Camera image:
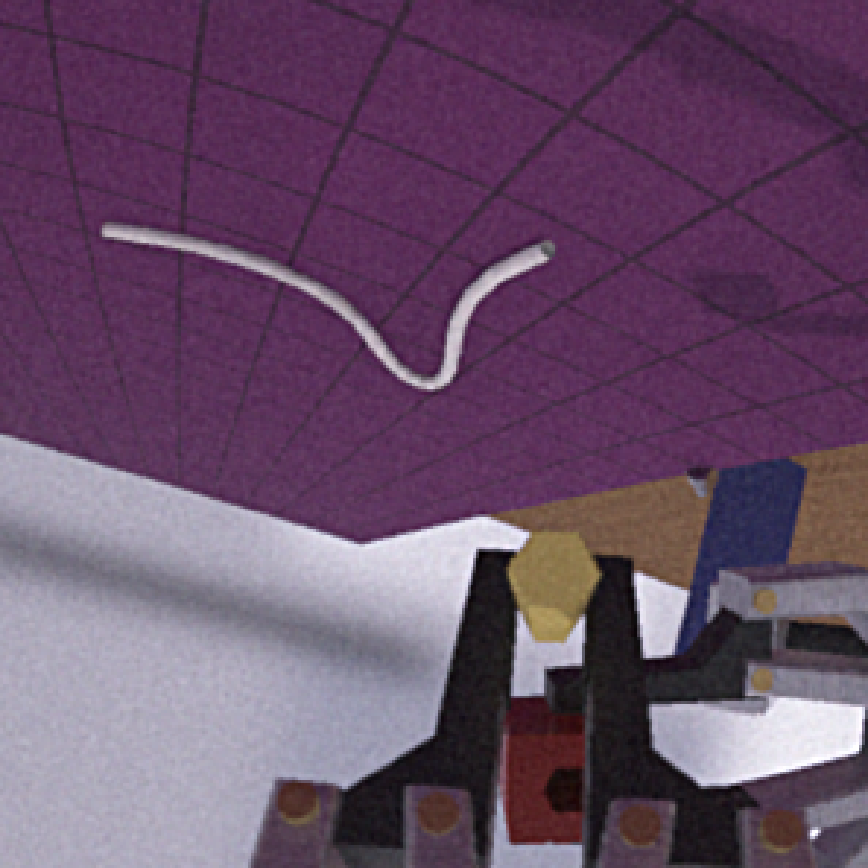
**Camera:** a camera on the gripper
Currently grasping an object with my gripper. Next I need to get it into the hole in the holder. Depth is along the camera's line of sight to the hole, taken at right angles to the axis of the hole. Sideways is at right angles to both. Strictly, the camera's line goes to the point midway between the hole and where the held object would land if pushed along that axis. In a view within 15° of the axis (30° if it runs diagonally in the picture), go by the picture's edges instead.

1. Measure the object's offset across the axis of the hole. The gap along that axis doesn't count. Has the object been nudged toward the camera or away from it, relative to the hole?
Toward it

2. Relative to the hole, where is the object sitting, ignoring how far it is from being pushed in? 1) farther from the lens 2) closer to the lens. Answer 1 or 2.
2

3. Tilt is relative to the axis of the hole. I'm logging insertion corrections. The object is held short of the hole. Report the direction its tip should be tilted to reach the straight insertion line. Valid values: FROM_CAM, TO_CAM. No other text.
TO_CAM

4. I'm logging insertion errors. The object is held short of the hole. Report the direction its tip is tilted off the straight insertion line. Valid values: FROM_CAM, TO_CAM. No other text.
FROM_CAM

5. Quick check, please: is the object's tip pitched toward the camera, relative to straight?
No
